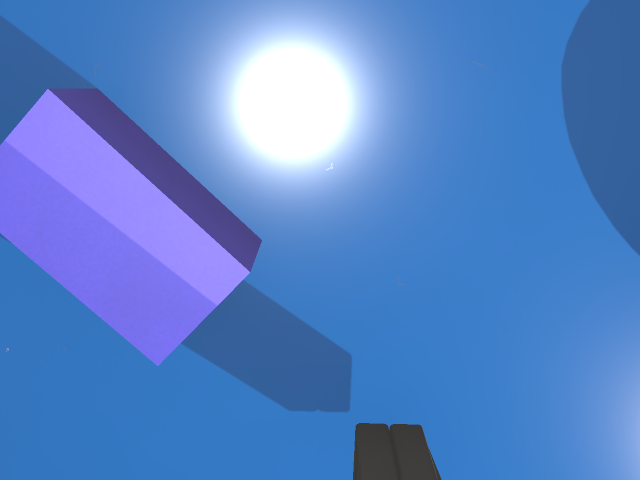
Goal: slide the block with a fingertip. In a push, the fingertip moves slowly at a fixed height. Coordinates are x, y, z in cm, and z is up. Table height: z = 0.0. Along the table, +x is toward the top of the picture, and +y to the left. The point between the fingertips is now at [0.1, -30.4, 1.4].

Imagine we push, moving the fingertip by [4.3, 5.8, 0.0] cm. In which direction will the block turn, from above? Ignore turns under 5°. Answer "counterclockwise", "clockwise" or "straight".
clockwise

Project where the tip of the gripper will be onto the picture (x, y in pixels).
[132, 283]
